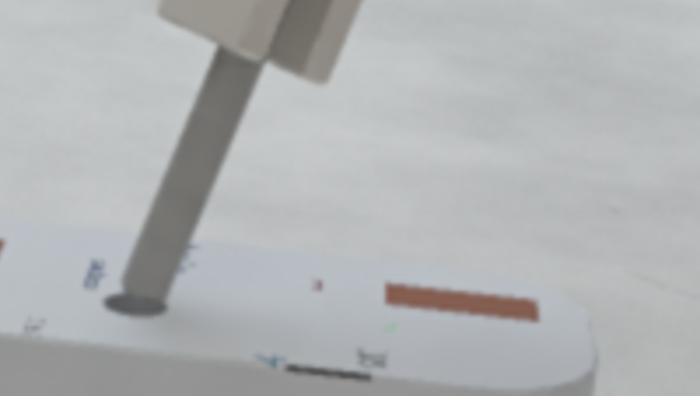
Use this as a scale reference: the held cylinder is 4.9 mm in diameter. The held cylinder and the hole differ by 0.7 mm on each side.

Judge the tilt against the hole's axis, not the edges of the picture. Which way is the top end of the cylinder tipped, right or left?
It's tipped right.

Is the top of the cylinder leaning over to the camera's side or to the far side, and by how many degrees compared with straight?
To the far side, 14 degrees.
